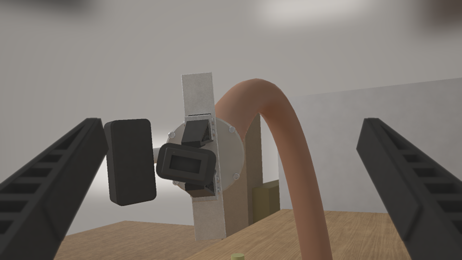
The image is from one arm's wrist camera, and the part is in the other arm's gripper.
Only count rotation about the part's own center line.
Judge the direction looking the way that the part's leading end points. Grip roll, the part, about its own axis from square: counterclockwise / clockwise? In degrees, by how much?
Counterclockwise, 15.6 deg
